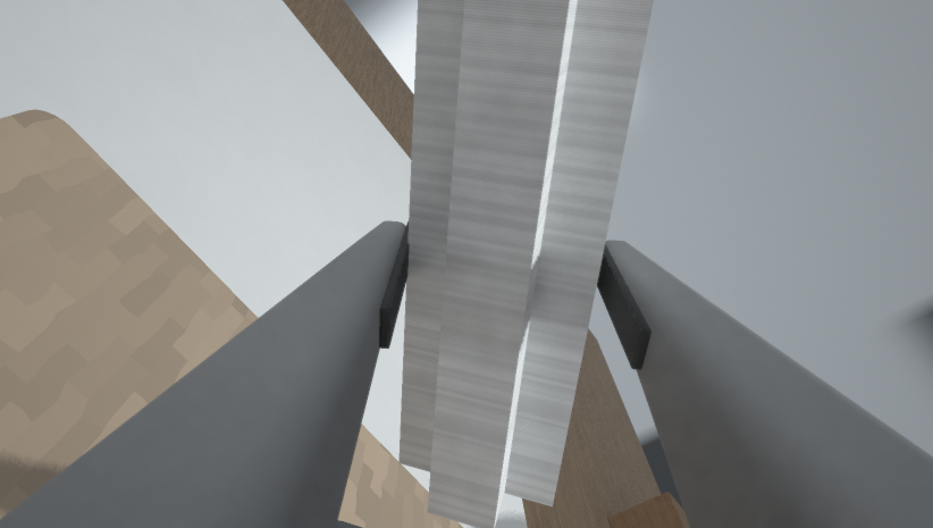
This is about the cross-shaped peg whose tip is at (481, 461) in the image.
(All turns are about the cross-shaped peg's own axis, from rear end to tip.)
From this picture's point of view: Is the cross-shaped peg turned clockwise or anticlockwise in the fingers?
Clockwise
